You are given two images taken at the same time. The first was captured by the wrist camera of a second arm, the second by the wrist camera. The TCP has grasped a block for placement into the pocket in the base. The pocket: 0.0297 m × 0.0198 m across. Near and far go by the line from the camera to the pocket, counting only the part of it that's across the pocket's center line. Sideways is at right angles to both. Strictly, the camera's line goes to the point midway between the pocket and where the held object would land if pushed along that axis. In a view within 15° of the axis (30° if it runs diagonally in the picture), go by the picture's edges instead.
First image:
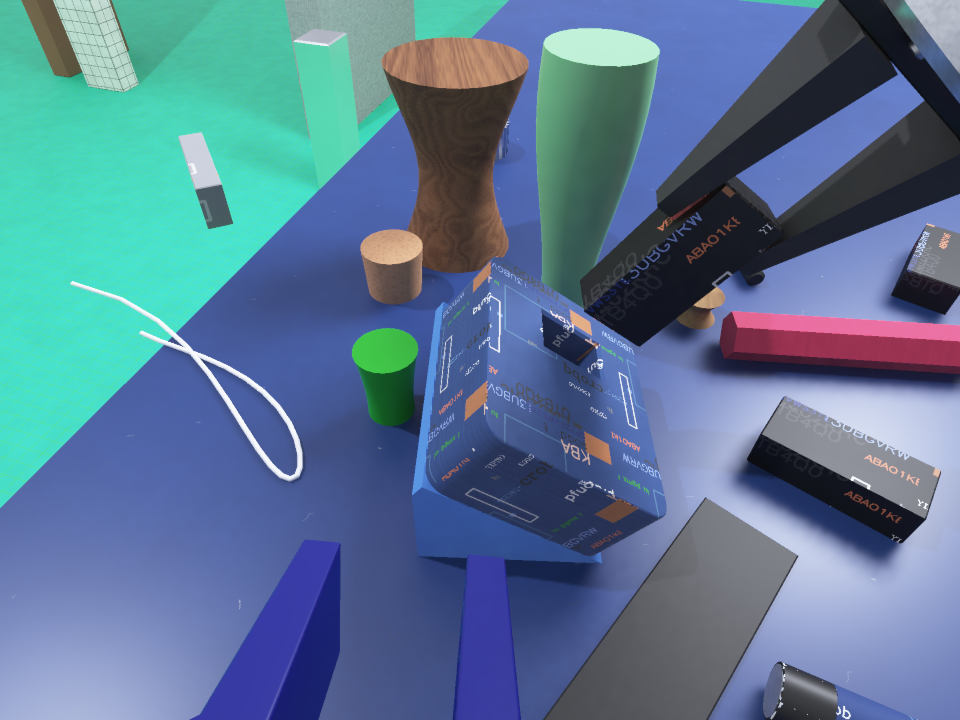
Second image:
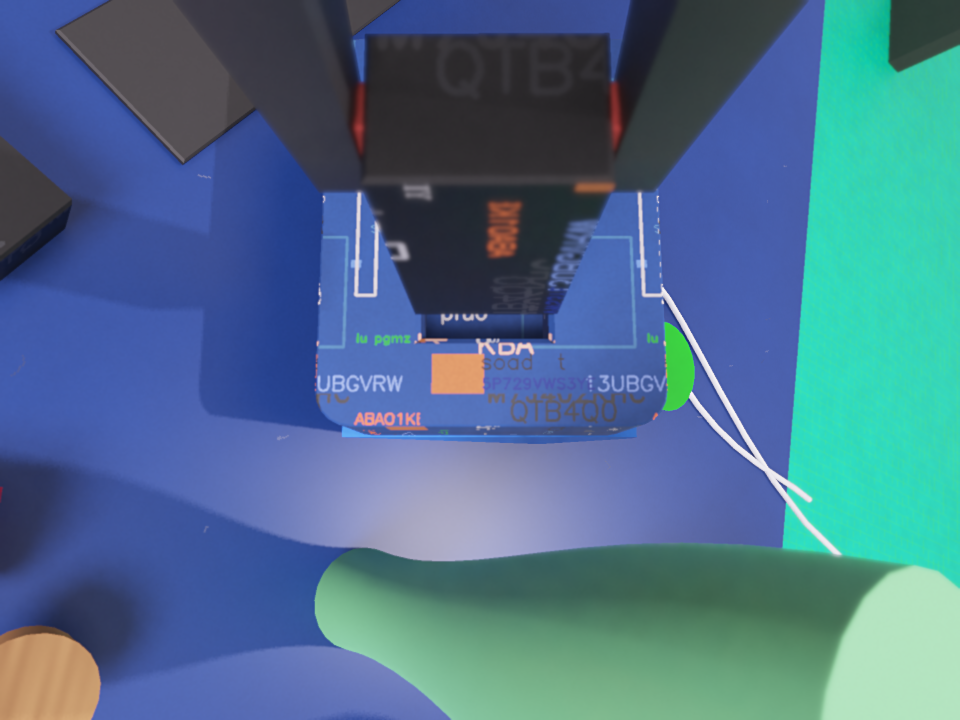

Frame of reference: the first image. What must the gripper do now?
It's lined up and straight, so push it straight in.
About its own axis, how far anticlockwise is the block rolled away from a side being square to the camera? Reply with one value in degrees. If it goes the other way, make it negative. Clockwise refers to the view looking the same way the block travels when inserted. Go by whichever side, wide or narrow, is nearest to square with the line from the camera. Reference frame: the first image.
+34
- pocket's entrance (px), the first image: (573,345)
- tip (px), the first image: (608,314)
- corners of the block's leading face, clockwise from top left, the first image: (580,283), (630,316), (636,345), (584,312)
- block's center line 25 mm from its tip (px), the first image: (658,272)
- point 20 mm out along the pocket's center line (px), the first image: (608,314)
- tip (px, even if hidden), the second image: (486,270)
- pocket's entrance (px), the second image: (484,296)
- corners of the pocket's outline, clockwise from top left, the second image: (421,255), (548,255), (549,337), (420,337)
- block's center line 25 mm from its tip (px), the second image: (486,226)
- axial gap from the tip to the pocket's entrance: 0.020 m
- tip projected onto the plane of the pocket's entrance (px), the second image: (485,296)
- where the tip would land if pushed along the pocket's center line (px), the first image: (573,344)
